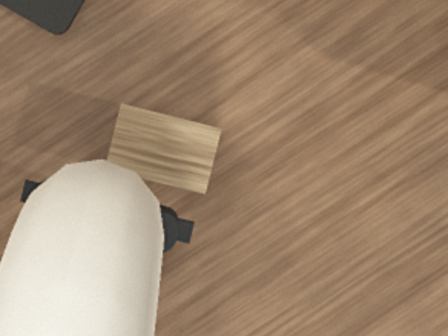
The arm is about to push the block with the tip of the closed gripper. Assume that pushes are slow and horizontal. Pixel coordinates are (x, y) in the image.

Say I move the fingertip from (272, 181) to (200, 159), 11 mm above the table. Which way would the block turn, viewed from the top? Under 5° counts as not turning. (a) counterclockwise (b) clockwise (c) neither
c
